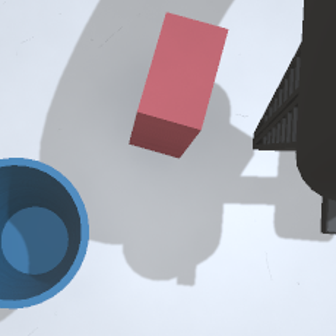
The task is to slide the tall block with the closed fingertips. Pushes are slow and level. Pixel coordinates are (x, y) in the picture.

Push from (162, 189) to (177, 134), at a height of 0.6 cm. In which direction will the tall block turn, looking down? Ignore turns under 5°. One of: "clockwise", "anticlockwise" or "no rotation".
anticlockwise

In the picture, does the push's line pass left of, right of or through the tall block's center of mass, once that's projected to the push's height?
Right of it

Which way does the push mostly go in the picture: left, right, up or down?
up
